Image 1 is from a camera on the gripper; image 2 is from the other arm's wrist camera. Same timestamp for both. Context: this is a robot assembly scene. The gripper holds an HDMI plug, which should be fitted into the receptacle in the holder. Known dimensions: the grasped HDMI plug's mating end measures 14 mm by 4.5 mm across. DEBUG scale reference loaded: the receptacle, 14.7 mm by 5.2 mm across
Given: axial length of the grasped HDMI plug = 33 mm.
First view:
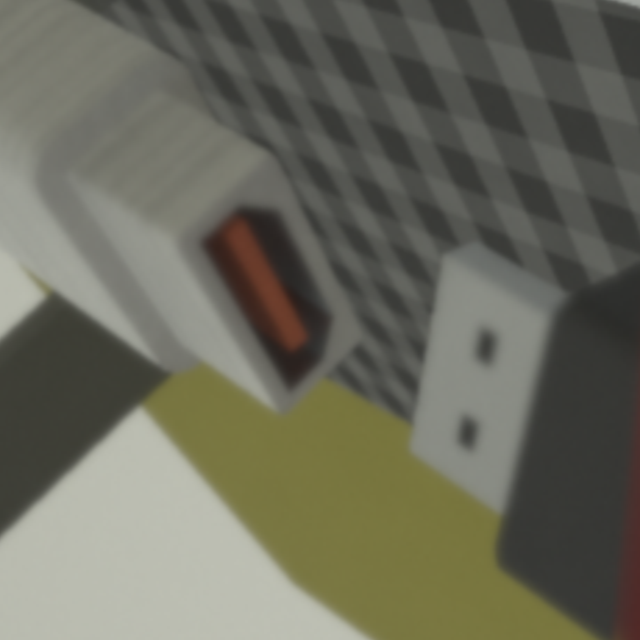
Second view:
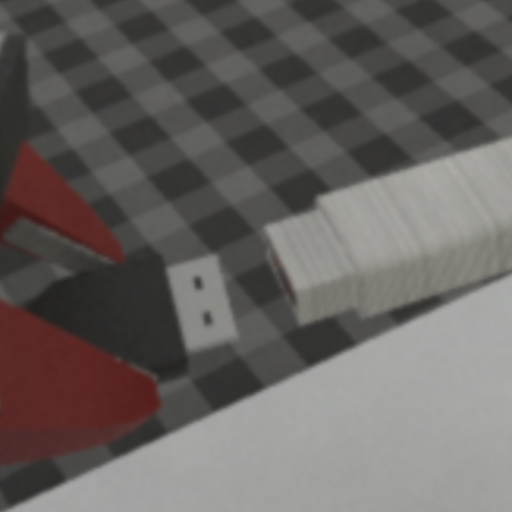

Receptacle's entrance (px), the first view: [277, 294]
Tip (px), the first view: [448, 344]
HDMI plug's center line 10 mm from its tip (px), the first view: [576, 426]
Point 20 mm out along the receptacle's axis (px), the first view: [523, 453]
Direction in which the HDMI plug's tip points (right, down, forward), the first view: [-0.76, -0.52, 0.39]
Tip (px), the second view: [227, 298]
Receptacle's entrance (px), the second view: [282, 274]
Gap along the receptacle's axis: 8.9 mm
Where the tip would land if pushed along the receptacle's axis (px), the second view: [277, 282]
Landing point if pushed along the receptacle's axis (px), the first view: [348, 281]
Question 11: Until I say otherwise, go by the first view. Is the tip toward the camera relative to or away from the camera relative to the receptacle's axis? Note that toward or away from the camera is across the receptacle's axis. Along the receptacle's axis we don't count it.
Away
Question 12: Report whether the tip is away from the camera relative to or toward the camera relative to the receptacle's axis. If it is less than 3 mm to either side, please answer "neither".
Away
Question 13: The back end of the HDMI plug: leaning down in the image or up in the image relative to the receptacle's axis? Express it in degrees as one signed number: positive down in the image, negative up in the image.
1
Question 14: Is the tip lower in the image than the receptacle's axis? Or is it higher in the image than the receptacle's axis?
Higher
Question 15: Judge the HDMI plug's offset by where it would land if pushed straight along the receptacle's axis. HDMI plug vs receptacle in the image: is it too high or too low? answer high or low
high
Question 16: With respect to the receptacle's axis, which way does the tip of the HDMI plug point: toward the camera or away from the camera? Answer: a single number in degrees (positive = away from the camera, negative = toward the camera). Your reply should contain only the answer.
-4
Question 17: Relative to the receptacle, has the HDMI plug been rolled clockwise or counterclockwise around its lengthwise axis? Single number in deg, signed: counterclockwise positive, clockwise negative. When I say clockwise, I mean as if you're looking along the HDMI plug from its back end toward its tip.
-30
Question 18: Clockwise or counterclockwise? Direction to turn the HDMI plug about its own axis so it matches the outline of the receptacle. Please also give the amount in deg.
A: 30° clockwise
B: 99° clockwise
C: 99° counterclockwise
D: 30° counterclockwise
D
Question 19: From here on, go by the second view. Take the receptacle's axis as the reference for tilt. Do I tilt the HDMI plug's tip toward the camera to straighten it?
No.
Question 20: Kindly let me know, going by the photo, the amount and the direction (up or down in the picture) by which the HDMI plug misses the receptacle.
Down, 0.9 mm
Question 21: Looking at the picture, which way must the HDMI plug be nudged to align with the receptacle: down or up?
Up
